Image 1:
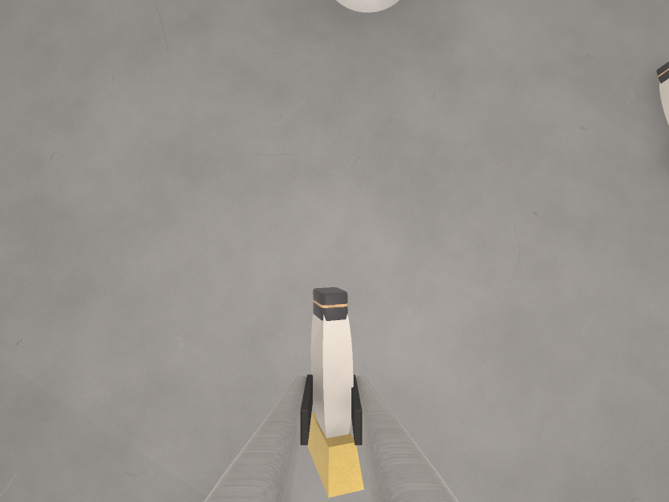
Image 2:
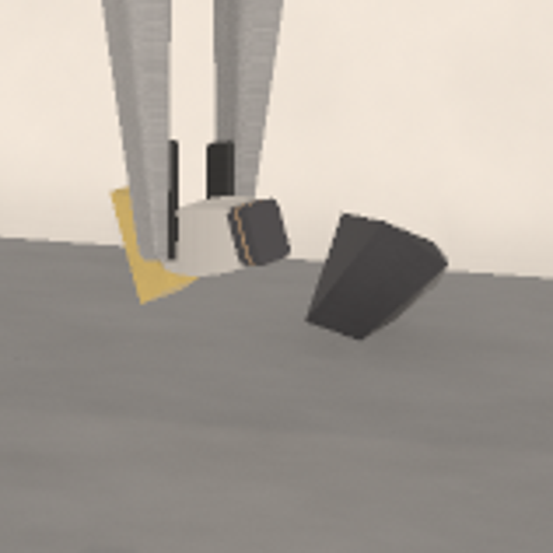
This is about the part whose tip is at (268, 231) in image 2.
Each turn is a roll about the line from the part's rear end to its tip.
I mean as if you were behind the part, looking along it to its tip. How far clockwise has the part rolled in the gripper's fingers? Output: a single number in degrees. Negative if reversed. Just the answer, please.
17
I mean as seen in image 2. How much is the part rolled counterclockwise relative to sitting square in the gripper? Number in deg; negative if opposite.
17
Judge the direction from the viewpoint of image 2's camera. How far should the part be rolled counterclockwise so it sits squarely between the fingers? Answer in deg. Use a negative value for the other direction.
-17
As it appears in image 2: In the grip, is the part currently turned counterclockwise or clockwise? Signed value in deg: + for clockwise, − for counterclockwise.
-17
